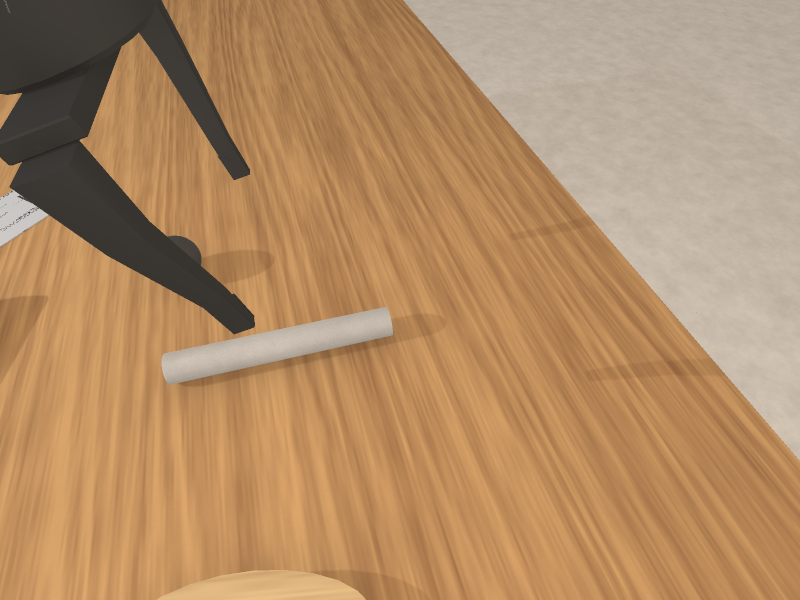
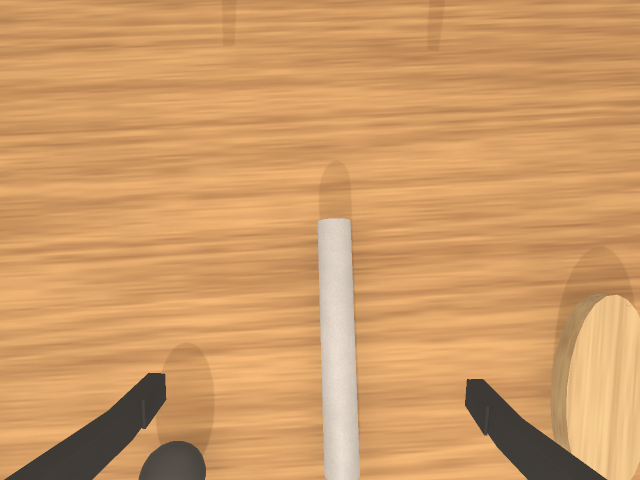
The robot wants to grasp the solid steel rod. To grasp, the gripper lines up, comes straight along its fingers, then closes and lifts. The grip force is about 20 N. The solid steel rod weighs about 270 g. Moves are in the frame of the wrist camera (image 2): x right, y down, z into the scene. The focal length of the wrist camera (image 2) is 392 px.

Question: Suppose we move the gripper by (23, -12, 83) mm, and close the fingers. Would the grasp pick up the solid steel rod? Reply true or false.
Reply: true

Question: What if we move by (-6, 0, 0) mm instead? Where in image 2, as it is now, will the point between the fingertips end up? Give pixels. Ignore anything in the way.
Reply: (298, 389)

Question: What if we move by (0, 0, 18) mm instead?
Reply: (316, 371)
